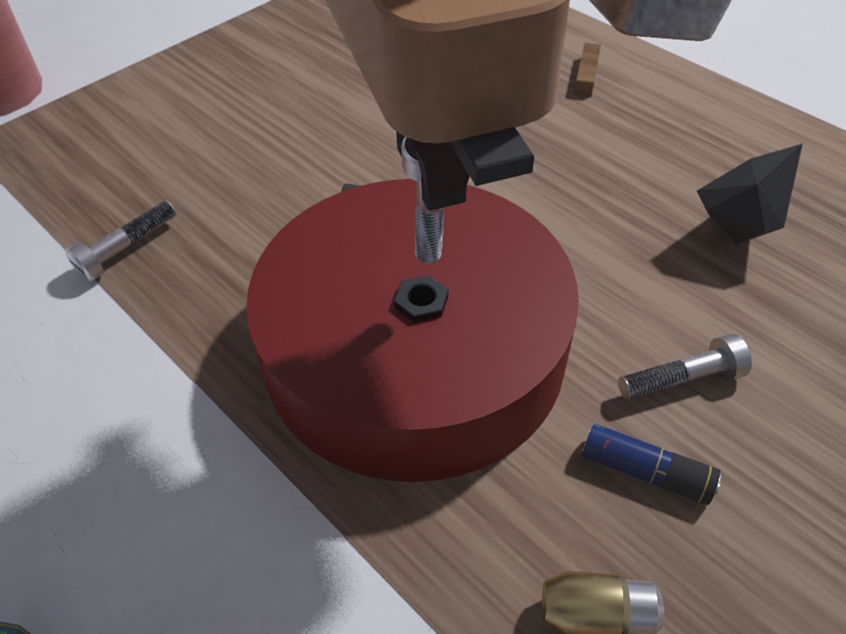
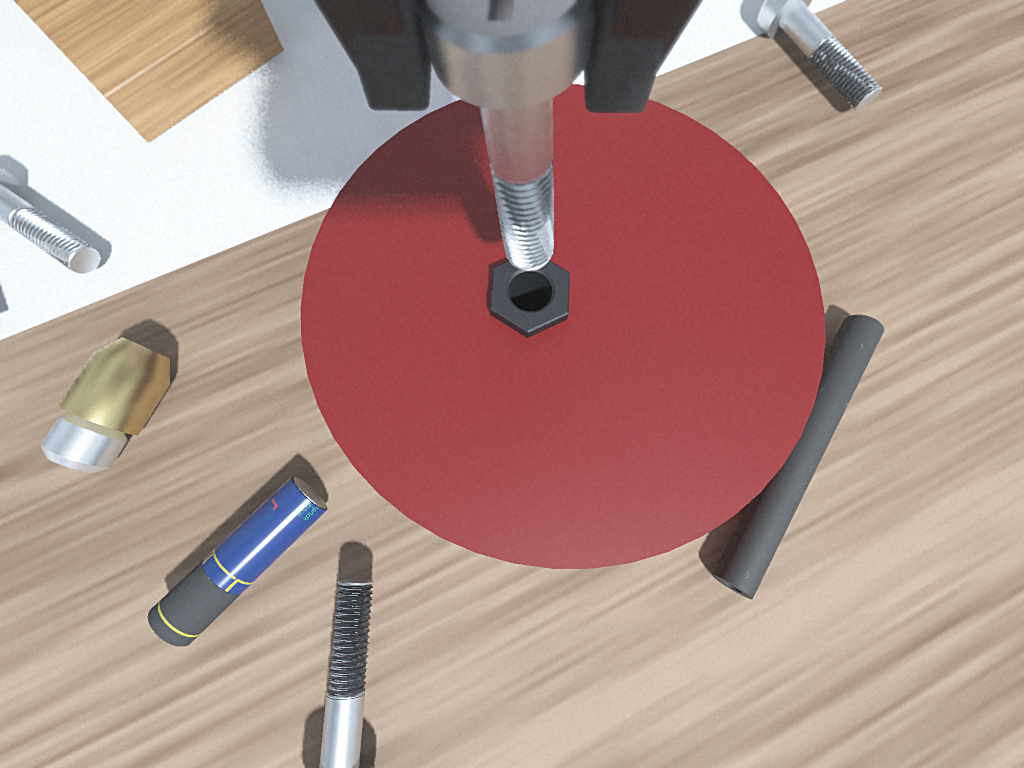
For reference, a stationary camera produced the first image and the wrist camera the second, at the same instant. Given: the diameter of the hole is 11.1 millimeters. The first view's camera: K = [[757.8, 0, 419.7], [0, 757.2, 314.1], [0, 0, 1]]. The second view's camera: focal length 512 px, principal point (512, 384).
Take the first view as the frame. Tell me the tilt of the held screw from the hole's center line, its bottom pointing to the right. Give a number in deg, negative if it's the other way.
-1
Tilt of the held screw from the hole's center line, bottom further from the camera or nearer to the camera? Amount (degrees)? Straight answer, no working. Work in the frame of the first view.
5 degrees further
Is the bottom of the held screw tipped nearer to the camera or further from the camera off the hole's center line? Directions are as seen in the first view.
further
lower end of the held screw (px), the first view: (428, 253)
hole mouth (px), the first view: (421, 294)
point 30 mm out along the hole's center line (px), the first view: (420, 241)
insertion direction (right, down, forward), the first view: [0.02, 0.64, 0.77]
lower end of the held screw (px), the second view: (529, 250)
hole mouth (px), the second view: (530, 289)
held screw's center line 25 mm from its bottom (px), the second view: (521, 167)
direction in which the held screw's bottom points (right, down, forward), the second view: [0.08, 0.27, 0.96]
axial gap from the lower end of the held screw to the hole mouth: 23.6 mm
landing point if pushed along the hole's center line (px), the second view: (525, 299)
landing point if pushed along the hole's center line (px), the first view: (428, 295)
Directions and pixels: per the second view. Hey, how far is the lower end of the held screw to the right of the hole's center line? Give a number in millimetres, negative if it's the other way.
-1.1
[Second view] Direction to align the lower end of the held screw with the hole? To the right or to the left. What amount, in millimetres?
1.1 mm right
